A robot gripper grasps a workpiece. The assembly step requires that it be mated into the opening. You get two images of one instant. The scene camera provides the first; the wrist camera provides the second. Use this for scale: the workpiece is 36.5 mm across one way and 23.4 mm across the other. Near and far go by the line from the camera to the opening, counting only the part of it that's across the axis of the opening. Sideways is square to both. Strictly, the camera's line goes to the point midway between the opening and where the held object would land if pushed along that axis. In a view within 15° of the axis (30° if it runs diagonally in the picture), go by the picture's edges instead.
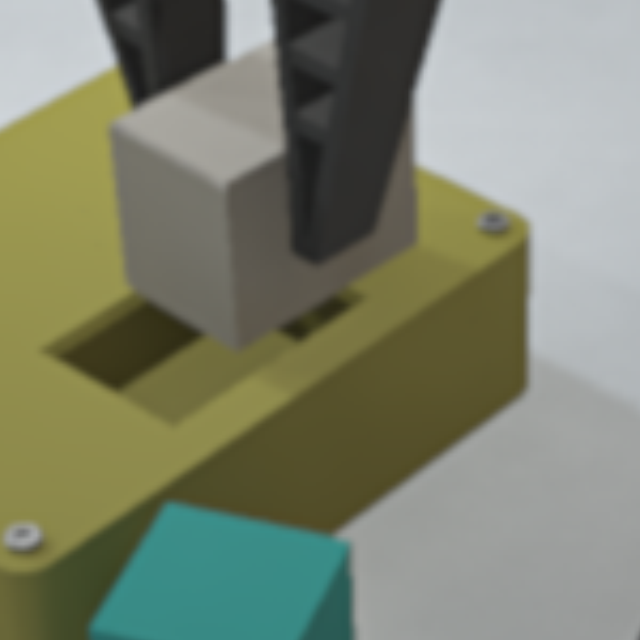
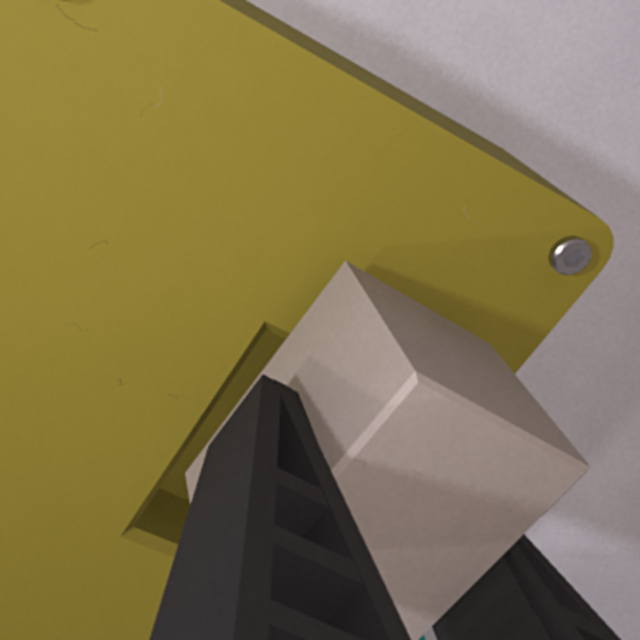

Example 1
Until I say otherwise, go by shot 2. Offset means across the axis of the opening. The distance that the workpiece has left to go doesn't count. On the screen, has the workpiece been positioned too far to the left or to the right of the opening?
It has been positioned too far to the right.

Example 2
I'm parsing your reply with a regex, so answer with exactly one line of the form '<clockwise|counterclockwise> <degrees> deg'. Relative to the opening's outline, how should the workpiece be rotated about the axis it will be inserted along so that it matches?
counterclockwise 3 deg

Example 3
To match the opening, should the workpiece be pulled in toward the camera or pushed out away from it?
Pushed out

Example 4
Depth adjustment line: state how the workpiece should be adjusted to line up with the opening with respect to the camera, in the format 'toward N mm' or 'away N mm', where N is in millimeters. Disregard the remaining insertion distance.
away 9 mm
